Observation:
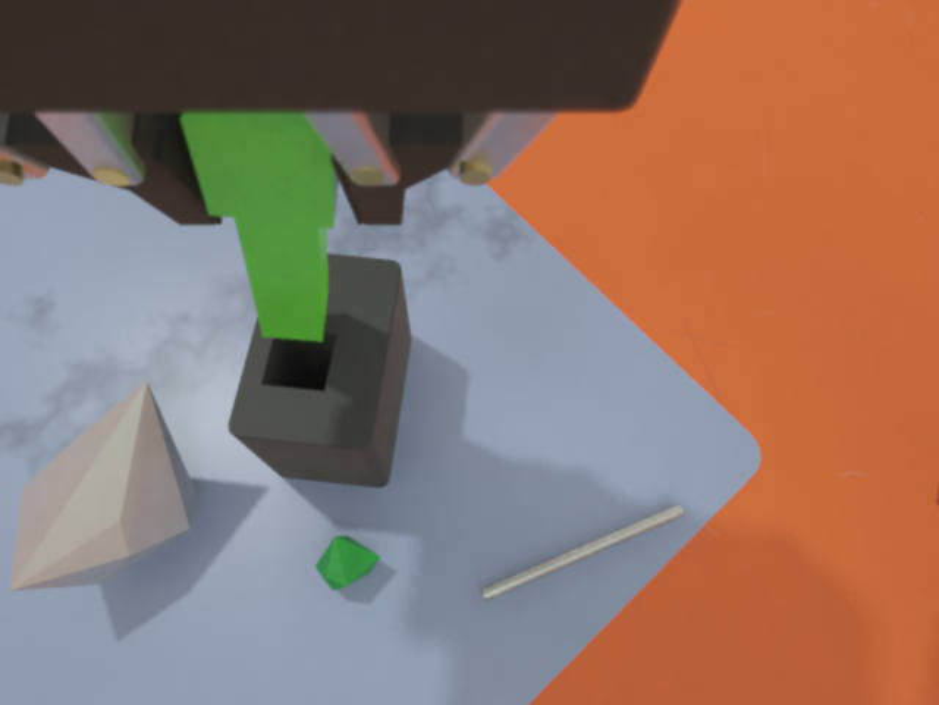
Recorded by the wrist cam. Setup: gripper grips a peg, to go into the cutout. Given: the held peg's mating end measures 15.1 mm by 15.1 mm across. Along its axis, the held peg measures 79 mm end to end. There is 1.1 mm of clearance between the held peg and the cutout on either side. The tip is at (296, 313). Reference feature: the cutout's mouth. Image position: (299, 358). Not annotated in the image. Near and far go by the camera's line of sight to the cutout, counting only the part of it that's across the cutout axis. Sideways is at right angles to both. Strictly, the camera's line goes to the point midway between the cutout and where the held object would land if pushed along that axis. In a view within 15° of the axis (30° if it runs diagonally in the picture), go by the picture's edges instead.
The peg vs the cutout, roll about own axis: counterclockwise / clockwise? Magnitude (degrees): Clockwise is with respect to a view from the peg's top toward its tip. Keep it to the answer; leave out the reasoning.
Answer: 6° counterclockwise
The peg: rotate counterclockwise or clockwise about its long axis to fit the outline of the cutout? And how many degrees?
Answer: 6° clockwise
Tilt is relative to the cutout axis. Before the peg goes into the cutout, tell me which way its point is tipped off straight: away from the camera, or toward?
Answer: Away
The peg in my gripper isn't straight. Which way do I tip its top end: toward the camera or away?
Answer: Away from the camera.
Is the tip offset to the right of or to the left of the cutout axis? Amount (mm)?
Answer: 4.8 mm right
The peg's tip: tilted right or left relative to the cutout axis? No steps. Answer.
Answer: Left
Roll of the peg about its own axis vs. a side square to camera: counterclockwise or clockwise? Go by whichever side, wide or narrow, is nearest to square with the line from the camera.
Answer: Clockwise
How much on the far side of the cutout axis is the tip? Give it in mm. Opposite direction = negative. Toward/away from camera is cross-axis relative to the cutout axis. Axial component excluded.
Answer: 7.6
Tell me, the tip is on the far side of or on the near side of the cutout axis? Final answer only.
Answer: Far side
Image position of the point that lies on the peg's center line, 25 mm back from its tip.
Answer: (290, 263)
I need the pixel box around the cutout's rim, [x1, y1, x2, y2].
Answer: [260, 327, 336, 391]
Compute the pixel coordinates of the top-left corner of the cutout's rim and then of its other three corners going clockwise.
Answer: (275, 327), (336, 333), (324, 391), (260, 384)
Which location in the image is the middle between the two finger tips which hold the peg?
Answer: (293, 176)
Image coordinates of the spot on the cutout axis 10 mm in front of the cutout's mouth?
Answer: (290, 343)
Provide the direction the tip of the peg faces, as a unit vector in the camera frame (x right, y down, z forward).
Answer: [-0.20, 0.40, 0.90]
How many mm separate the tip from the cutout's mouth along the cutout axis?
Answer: 9.5 mm
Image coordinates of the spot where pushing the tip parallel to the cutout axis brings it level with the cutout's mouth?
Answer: (304, 329)
